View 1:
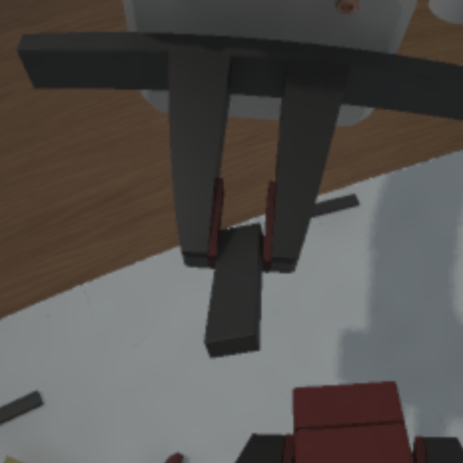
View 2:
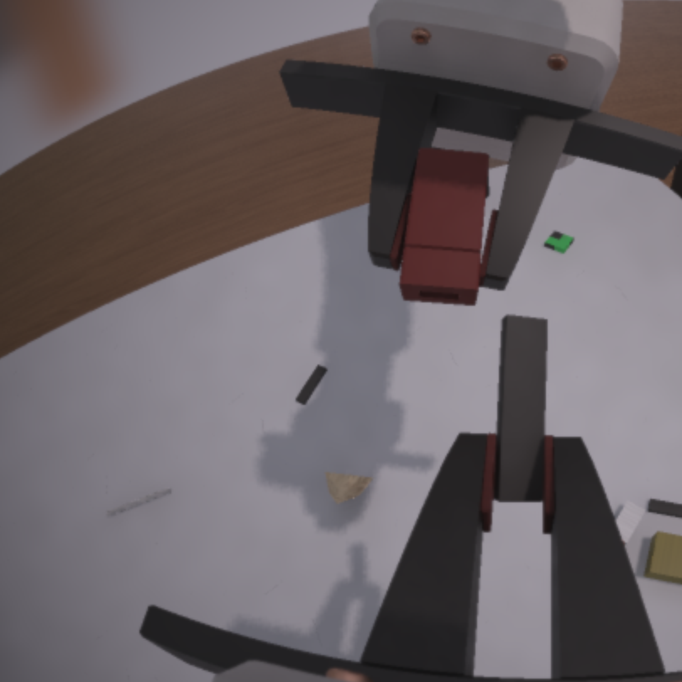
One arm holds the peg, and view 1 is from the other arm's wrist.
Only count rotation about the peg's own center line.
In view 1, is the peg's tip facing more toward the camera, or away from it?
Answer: toward
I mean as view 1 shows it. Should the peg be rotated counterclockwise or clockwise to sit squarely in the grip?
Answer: clockwise
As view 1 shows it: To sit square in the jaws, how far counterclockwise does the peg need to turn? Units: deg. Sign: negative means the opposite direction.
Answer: -16
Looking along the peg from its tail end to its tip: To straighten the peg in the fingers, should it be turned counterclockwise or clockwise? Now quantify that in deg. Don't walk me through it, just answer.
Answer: 16° counterclockwise
